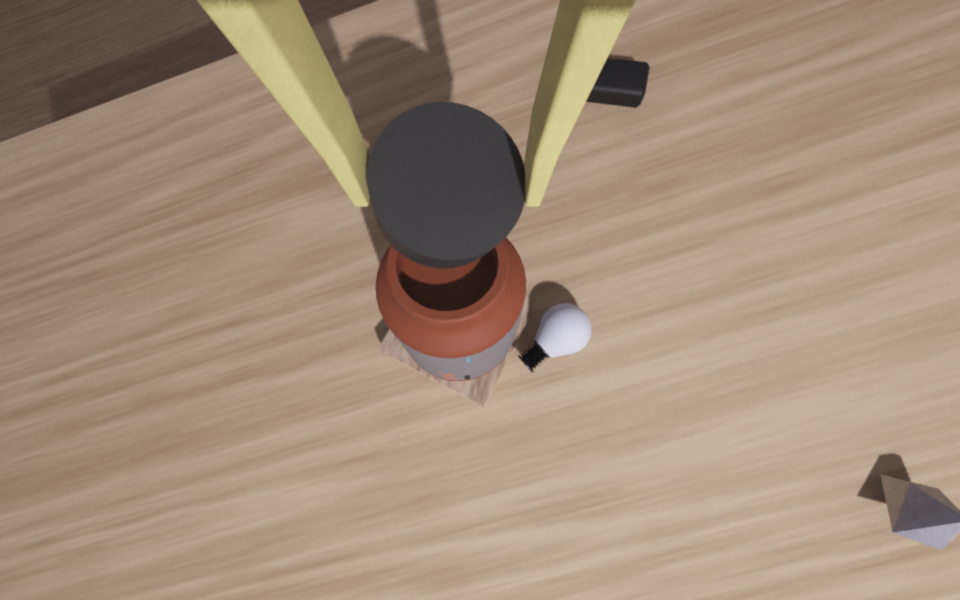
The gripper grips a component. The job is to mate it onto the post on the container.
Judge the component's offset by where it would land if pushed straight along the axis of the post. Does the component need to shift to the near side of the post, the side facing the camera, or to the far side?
near
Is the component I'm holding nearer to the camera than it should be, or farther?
It's farther than it should be.
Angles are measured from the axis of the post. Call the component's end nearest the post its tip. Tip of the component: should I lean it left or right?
Right.
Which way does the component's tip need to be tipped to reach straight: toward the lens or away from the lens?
Toward the lens, by 17°.
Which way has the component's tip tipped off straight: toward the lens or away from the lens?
Away from the lens, by 17°.
